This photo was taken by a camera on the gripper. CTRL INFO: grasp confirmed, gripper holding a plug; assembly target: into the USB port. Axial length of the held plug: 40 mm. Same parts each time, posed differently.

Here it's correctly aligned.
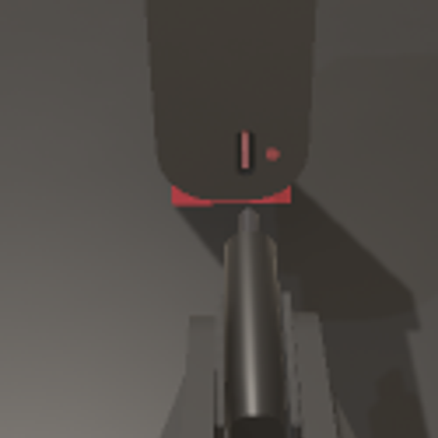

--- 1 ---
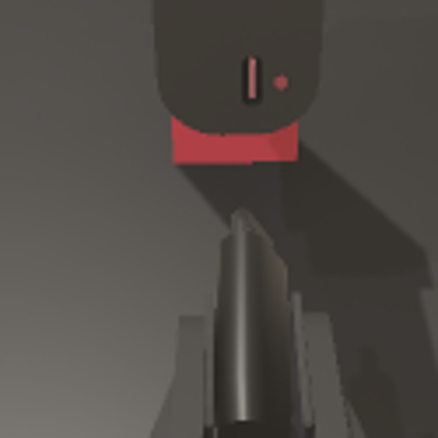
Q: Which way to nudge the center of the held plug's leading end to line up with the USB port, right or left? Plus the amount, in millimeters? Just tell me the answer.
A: Right, 1.0 mm
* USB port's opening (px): (252, 82)

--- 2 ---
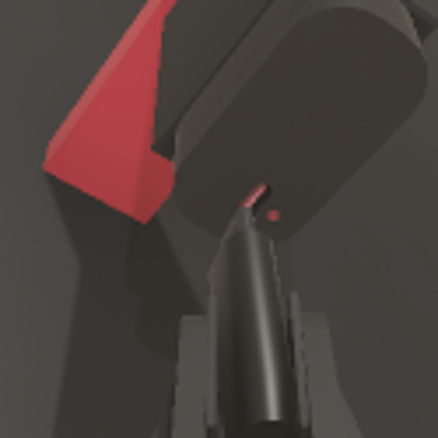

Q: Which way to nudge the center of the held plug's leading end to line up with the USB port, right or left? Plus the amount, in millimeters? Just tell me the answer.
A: Right, 2.7 mm
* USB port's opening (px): (252, 203)

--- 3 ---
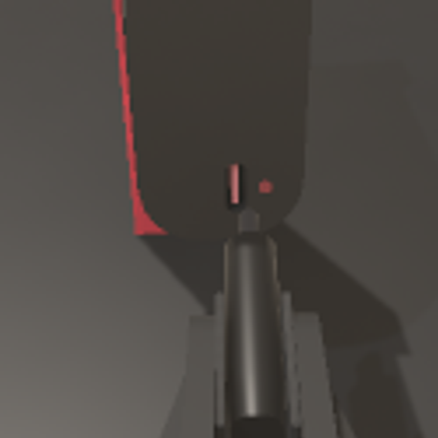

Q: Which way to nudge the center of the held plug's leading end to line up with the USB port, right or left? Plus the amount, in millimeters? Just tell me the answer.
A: Left, 0.6 mm
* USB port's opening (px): (236, 188)

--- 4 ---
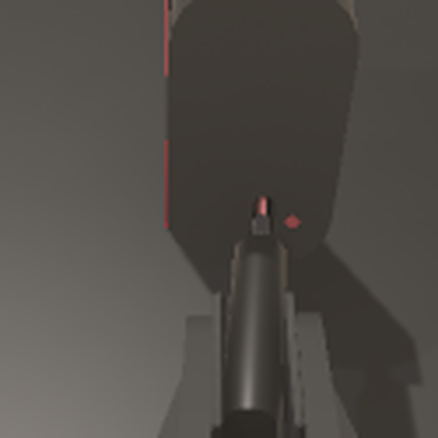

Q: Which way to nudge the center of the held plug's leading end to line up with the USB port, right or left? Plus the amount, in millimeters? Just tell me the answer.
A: Right, 0.3 mm
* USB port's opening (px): (263, 219)

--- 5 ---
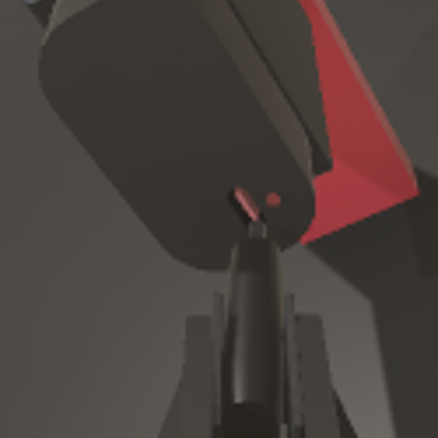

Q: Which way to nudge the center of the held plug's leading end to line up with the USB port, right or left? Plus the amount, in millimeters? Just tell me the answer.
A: Left, 1.6 mm
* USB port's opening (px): (247, 210)

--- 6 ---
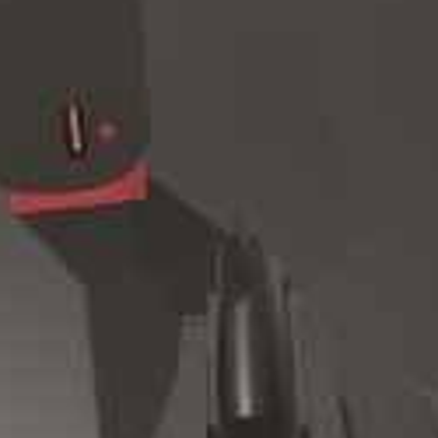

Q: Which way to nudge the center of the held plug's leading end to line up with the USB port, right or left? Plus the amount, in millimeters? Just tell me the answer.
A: Left, 20.9 mm
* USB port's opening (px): (75, 133)

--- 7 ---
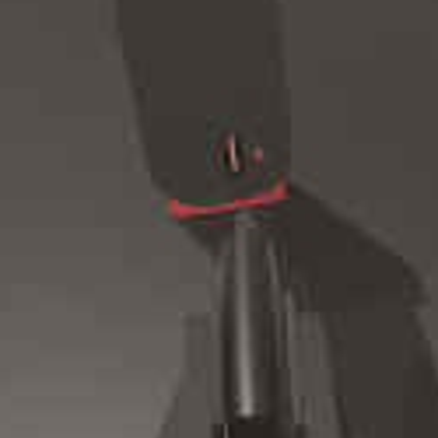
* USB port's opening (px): (233, 156)
